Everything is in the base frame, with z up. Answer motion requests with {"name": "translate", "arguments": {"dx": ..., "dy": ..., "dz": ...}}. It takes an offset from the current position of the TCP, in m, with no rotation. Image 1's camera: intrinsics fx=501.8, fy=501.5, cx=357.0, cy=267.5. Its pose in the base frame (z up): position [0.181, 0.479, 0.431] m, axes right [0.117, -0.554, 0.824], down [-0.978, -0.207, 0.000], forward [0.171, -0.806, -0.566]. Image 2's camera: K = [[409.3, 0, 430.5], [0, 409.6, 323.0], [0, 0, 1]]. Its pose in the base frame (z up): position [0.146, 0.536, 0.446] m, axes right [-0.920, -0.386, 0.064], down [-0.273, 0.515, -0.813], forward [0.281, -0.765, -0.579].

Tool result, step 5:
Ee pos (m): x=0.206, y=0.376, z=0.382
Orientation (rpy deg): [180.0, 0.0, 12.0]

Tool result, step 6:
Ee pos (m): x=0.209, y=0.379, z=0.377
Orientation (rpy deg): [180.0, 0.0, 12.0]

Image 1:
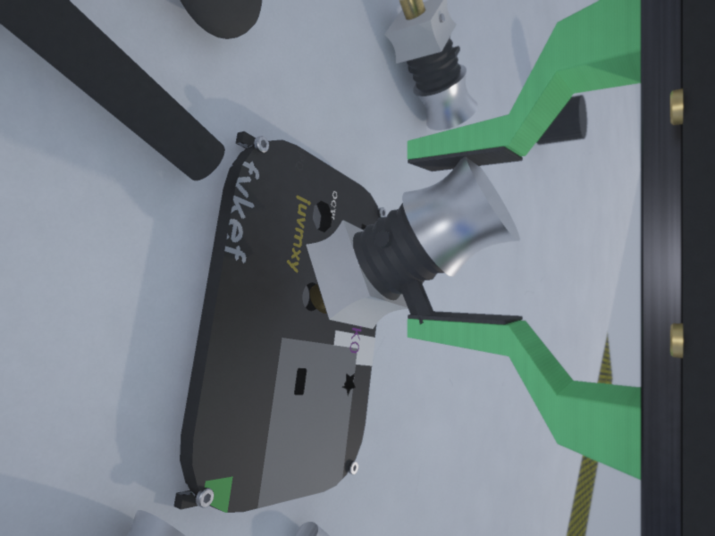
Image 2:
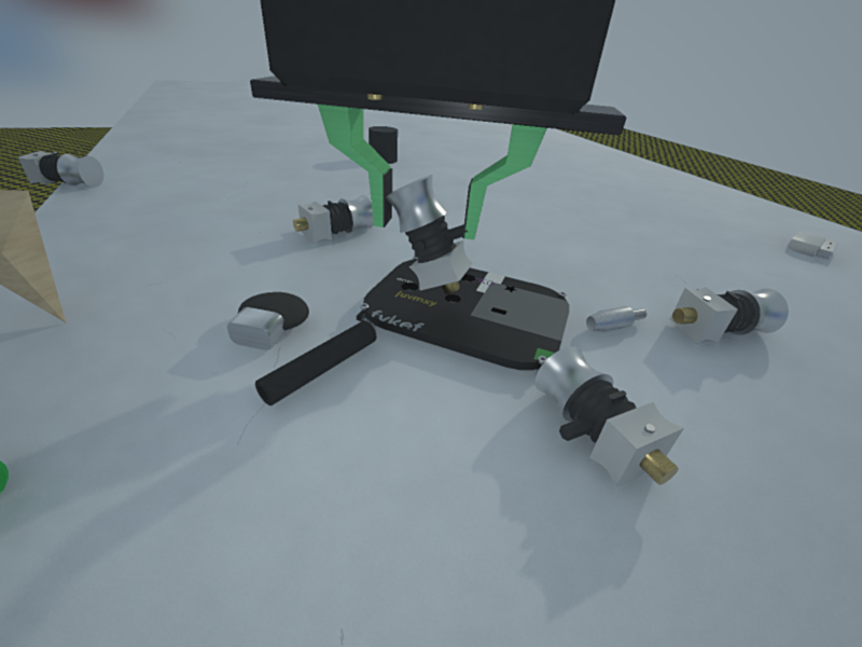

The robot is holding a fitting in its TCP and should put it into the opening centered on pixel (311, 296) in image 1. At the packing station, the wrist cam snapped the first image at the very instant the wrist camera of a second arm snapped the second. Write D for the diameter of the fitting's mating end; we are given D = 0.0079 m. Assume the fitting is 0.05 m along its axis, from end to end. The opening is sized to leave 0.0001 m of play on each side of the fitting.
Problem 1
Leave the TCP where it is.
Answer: {"name": "translate", "arguments": {"dx": 0.000, "dy": 0.000, "dz": 0.000}}
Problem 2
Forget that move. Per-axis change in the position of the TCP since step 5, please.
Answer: x=0.003, y=0.003, z=-0.005
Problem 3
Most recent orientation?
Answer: [180.0, 0.0, 12.0]
